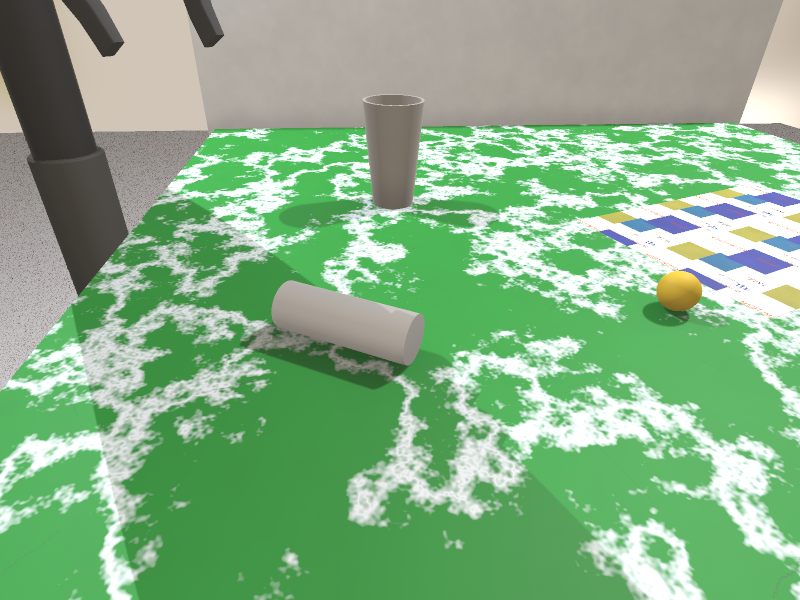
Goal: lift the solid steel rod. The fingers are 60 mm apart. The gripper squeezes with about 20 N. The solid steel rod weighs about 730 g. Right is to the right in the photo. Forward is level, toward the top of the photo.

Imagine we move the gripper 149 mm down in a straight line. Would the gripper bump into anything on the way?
No
